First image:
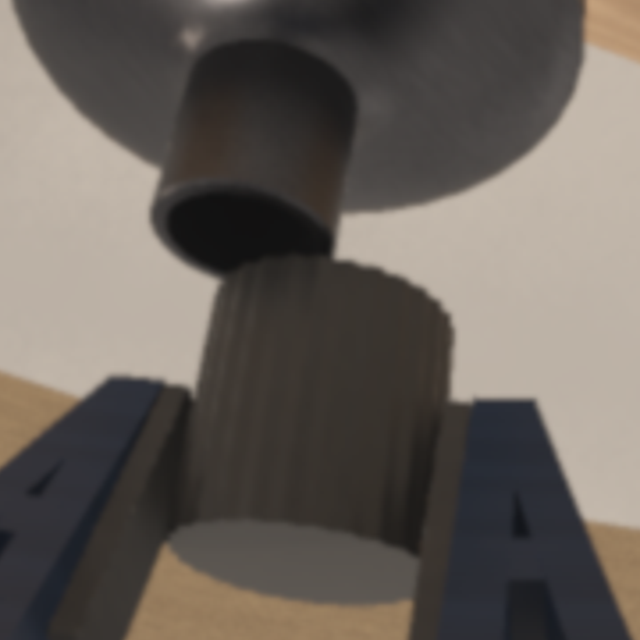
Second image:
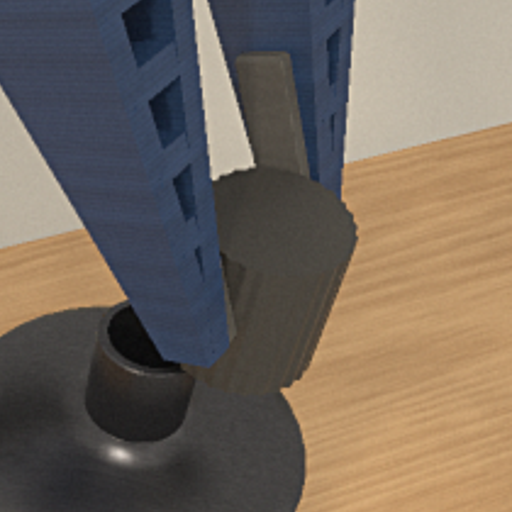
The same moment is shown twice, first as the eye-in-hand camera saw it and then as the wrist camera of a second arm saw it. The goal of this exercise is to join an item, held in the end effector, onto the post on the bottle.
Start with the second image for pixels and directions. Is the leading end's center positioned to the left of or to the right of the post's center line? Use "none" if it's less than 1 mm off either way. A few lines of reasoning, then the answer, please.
Leading end at (237, 339), post at (152, 334)
Gap along the axis ≈ 1.1 mm
Pushed straight on, it lands at (235, 346)
Its miss has a component of 83.7 px right
Scale that way ≈ 8.52 px/mm
Offset = 83.7 / 8.52 = 9.8 mm
So: Right
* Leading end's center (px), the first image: (333, 321)
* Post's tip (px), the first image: (241, 239)
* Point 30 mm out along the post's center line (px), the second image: (201, 134)
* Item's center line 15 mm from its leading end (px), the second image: (267, 246)
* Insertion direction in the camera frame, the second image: [-0.05, 0.65, 0.76]
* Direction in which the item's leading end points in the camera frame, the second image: [-0.05, 0.65, 0.76]
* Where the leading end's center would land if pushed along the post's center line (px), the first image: (335, 307)
